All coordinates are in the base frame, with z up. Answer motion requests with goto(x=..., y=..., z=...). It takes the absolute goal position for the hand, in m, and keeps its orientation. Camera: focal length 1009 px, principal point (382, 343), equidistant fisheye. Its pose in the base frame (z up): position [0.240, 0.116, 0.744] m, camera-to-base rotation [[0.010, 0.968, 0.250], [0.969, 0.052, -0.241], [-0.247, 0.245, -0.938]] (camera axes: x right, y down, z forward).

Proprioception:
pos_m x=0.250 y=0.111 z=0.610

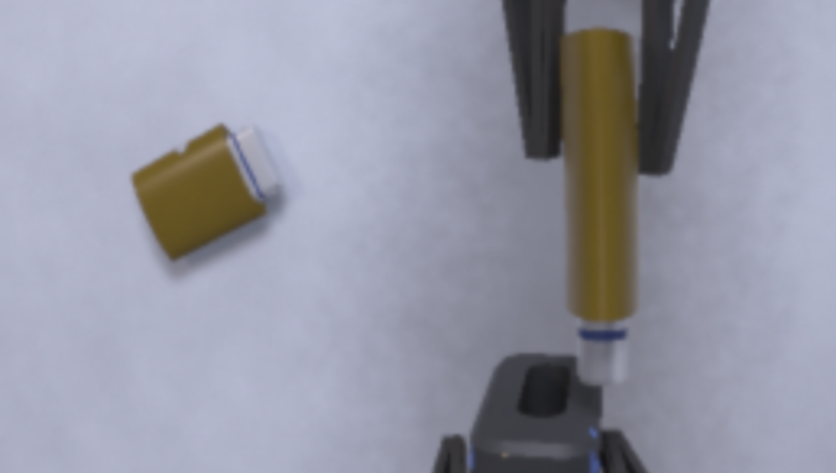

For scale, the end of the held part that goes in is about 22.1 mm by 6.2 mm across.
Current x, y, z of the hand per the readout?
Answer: x=0.250 y=0.111 z=0.610
